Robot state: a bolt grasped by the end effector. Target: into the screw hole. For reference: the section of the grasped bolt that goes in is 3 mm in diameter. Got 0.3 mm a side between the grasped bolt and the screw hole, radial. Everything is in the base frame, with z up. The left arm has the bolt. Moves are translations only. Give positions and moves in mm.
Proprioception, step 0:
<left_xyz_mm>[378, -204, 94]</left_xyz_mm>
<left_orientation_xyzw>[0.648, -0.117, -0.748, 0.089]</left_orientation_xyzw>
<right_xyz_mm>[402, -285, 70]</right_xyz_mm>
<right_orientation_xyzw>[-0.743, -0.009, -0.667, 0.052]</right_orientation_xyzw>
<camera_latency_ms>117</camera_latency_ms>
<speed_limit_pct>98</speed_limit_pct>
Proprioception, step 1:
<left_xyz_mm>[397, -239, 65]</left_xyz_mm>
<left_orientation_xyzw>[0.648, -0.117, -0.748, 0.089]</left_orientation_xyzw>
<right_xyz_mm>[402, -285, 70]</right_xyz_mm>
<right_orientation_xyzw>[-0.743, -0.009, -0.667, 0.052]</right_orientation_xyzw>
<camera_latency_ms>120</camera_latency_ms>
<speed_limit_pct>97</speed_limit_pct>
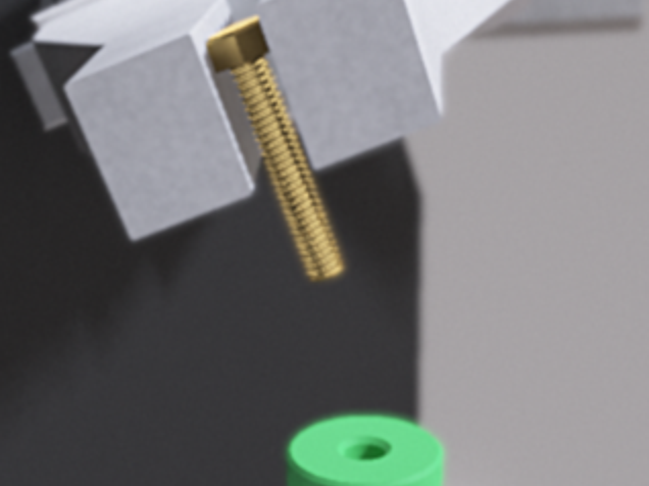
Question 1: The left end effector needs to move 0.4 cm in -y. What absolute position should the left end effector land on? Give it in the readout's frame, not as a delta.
[397, -243, 65]
